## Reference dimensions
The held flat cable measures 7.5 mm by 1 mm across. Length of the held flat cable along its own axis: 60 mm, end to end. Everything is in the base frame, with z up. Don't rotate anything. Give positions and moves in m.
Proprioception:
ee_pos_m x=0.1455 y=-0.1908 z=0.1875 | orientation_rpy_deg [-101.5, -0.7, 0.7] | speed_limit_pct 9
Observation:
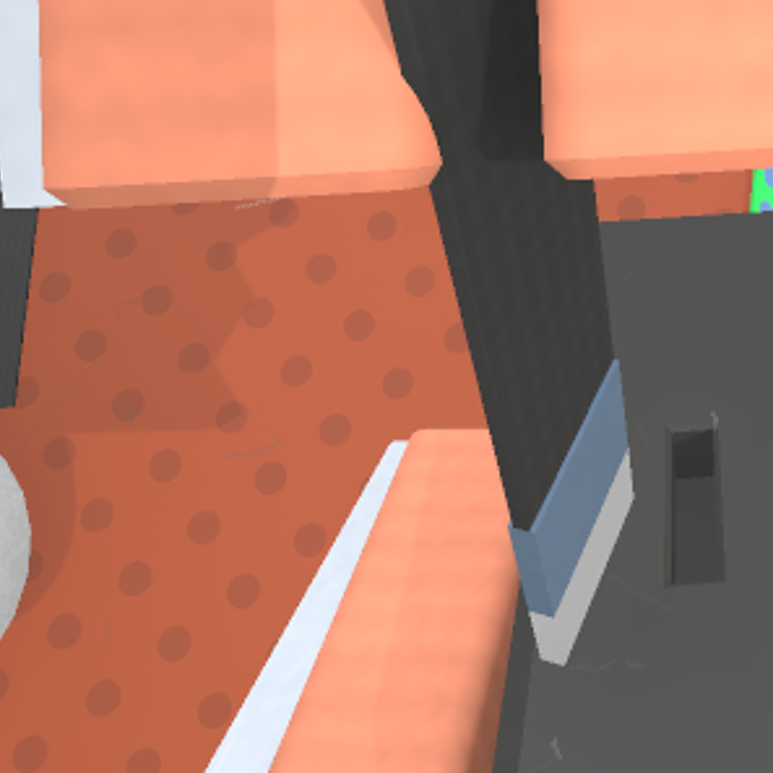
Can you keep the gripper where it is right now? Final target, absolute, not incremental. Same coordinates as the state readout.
x=0.1455 y=-0.1908 z=0.1875
